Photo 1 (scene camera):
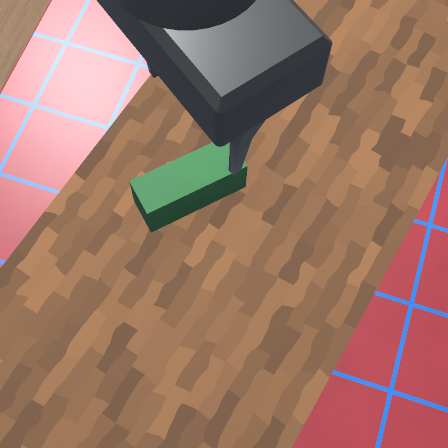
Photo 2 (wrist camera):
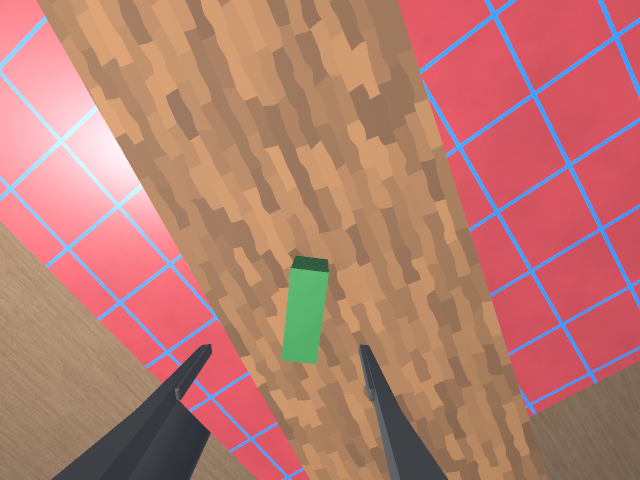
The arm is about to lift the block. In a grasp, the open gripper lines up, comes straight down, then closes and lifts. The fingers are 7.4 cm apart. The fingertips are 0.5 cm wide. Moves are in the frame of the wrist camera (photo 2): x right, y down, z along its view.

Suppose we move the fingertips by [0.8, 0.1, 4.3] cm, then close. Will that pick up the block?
No

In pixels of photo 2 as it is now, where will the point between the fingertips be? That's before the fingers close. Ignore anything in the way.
[305, 321]
